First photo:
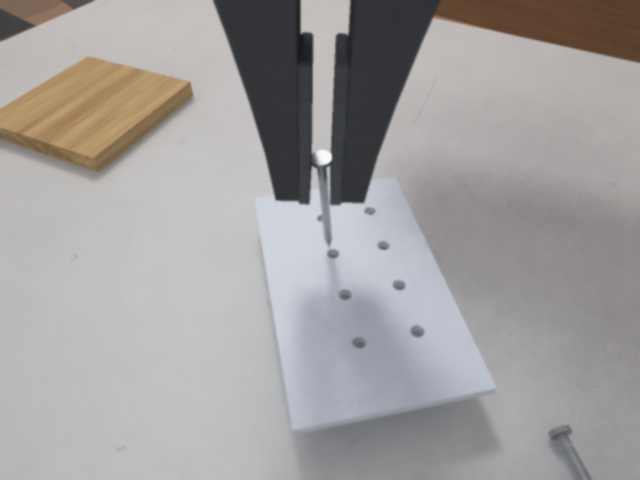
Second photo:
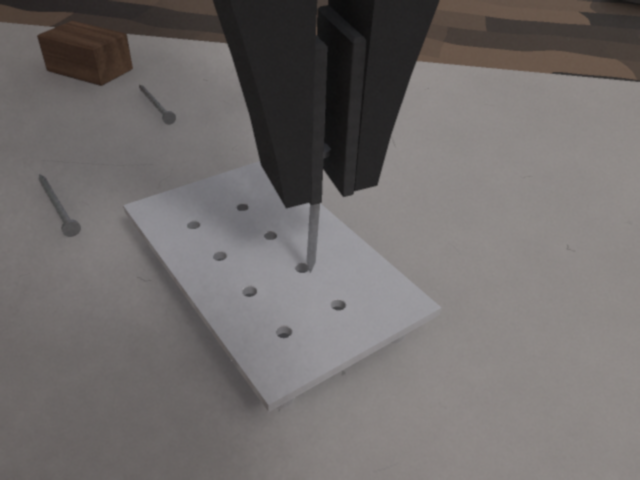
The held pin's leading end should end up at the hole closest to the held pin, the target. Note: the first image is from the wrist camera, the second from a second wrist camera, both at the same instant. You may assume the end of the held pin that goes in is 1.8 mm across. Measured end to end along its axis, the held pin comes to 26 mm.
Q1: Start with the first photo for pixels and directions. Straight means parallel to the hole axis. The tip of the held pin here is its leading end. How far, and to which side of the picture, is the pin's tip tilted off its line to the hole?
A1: 3° to the right

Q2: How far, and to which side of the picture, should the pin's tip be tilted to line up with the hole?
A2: 3° to the left

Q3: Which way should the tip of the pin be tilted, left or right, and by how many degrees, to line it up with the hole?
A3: Left, 3 degrees

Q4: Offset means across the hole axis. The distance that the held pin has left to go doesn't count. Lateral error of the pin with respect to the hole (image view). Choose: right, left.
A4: Left

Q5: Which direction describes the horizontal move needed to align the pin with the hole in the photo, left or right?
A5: Right

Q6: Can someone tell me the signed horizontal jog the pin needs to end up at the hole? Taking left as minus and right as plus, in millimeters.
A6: +0.9 mm

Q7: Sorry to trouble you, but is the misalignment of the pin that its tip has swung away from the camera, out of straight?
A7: Yes

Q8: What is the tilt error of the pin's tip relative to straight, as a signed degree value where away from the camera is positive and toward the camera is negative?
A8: +4°

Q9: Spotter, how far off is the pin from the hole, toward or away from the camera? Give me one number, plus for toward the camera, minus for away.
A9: -1.9 mm

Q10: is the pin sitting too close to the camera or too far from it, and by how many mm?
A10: too far from the camera, 1.9 mm
